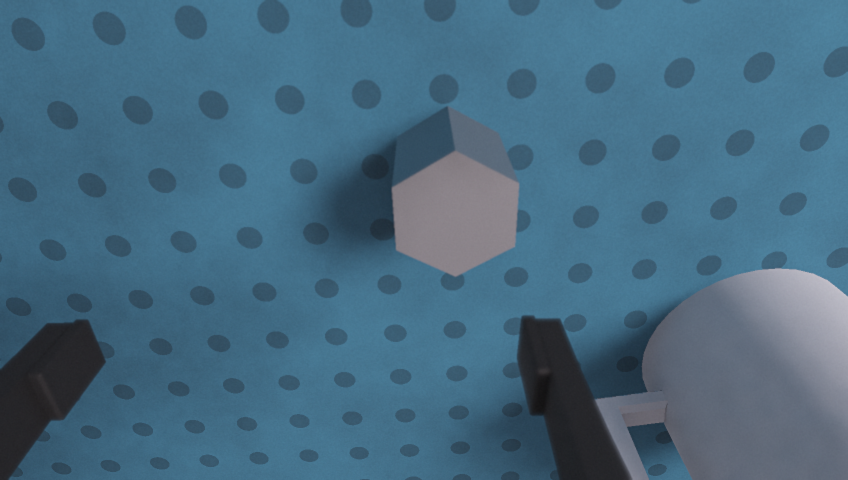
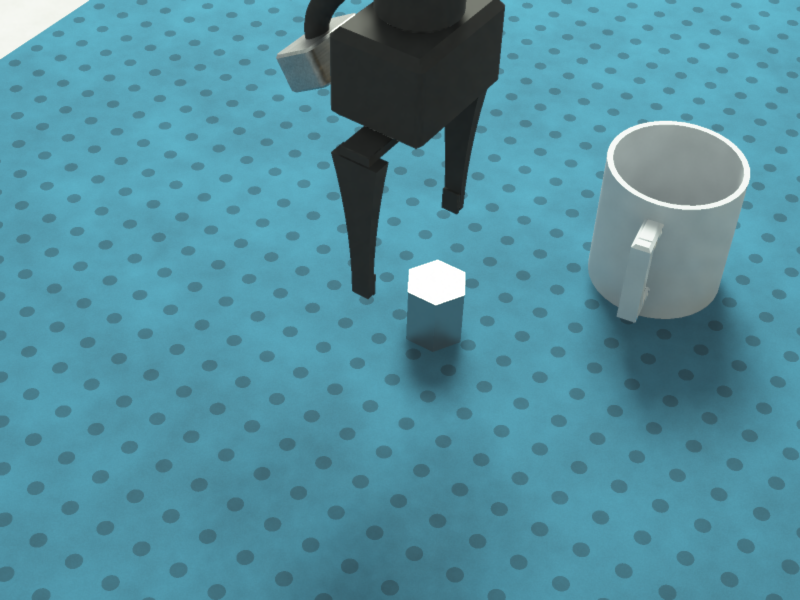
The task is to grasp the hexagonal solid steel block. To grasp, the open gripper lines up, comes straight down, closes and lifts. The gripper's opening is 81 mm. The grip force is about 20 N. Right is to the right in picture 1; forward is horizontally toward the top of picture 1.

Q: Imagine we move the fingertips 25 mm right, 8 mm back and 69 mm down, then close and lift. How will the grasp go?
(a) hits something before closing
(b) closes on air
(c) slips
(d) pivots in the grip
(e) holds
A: e
